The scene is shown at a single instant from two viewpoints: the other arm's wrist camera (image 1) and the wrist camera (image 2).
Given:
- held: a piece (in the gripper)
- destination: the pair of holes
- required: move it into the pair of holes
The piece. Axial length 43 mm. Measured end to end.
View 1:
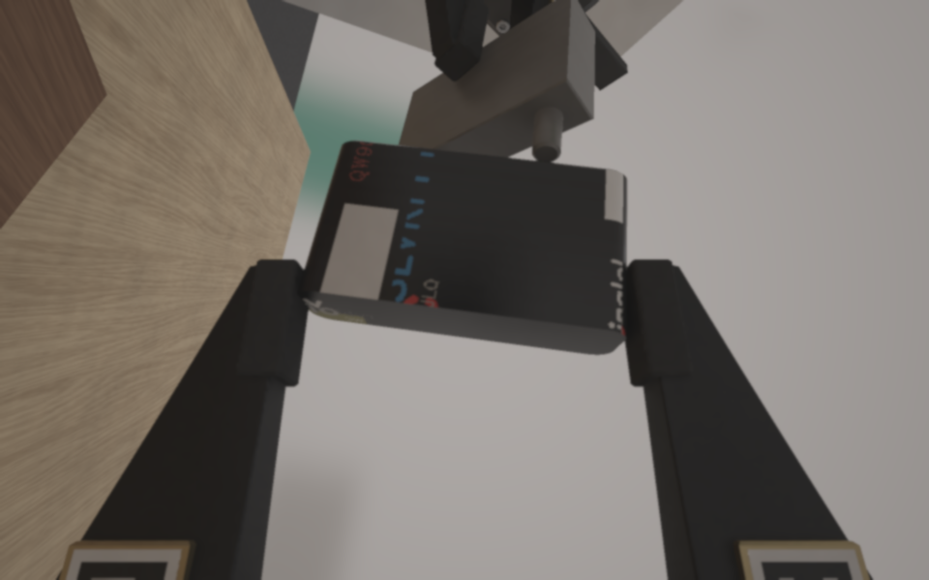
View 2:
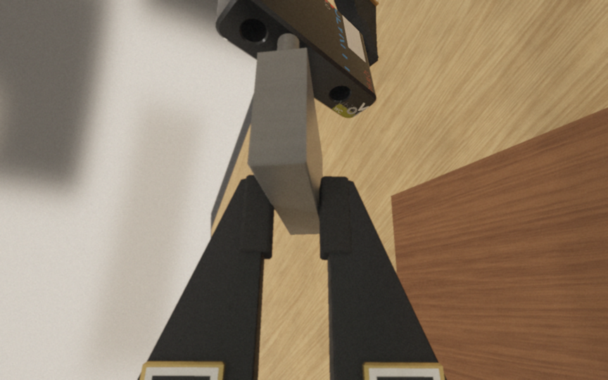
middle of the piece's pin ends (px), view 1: [476, 184]
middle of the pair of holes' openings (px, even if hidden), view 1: [492, 176]
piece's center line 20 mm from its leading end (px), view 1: [486, 123]
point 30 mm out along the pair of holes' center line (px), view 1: [507, 73]
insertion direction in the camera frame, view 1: [-0.14, 0.91, -0.39]
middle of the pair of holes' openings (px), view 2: [301, 66]
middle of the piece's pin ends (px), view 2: [297, 87]
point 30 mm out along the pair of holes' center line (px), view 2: [308, 143]
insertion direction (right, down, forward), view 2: [-0.06, -0.88, 0.47]
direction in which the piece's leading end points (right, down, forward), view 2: [0.01, -0.91, 0.41]
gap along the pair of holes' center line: 2 mm
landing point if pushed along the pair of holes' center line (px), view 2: [297, 83]
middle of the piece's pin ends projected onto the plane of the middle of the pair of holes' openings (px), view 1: [475, 190]

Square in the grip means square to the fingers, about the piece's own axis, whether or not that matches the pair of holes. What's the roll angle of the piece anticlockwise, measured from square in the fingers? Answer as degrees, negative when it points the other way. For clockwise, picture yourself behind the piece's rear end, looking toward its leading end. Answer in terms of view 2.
9

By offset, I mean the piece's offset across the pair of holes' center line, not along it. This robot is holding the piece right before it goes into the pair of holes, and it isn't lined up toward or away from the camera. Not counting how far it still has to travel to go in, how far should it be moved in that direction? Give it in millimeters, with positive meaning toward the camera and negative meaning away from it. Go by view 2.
+7 mm

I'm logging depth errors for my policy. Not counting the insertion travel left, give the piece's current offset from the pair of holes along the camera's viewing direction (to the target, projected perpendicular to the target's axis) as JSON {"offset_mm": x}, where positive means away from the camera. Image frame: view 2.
{"offset_mm": 7}

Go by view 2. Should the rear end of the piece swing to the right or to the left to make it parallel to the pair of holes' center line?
right

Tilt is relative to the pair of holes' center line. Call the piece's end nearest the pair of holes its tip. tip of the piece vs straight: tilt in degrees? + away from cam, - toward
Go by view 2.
-4°

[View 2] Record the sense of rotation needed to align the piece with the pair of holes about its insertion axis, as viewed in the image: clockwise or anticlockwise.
anticlockwise

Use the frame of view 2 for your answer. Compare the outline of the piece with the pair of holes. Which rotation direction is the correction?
Counterclockwise
